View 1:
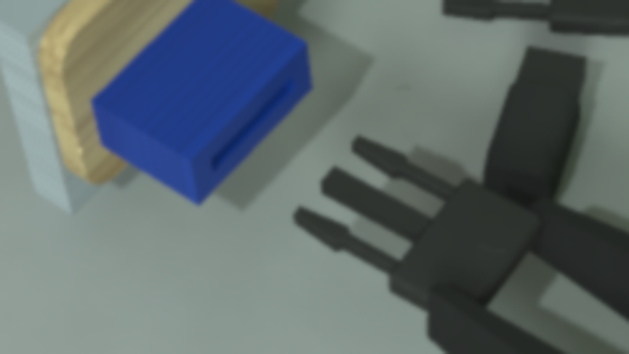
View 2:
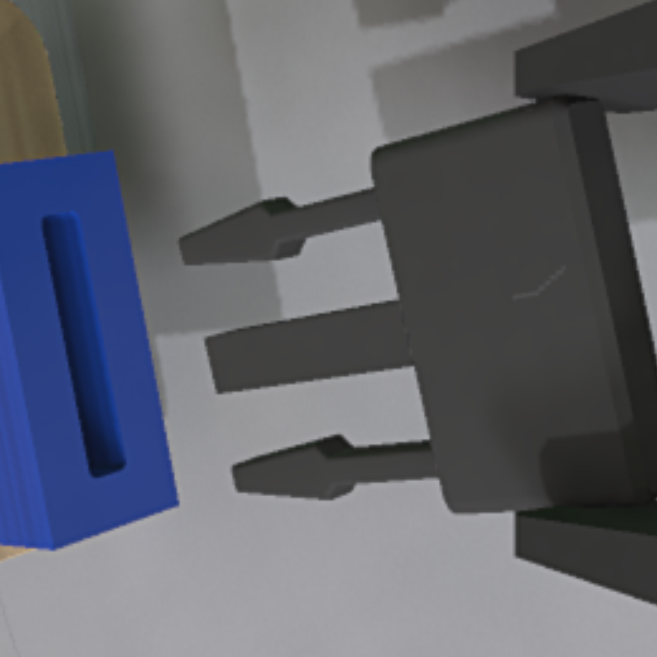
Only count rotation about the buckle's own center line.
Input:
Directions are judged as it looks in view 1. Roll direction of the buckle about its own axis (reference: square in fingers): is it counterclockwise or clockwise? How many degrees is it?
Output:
counterclockwise, 11°
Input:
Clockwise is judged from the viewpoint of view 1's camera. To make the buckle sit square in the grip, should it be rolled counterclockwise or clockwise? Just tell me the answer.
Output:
clockwise
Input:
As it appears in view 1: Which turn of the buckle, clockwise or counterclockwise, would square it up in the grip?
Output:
clockwise
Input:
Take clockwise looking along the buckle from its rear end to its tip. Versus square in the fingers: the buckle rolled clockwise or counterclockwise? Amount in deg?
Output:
counterclockwise, 11°
